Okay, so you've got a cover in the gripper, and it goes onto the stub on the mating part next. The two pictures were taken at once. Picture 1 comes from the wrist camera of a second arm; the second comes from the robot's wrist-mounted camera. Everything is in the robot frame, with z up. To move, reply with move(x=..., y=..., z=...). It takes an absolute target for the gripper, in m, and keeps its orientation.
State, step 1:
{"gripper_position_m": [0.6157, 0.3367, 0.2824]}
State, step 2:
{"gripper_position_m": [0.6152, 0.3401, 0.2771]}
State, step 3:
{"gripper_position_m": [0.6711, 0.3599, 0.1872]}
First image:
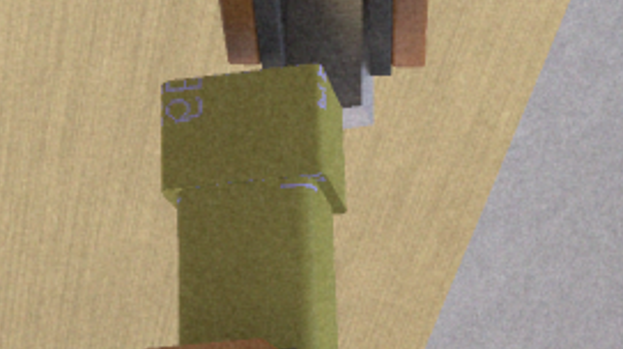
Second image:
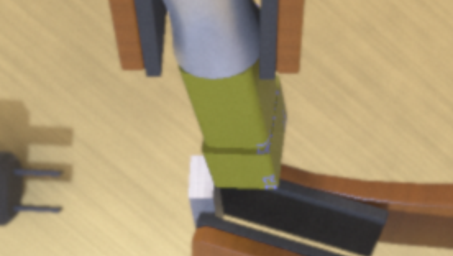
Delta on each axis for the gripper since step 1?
[0.0554, 0.0232, -0.0952]
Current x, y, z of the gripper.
[0.6711, 0.3599, 0.1872]
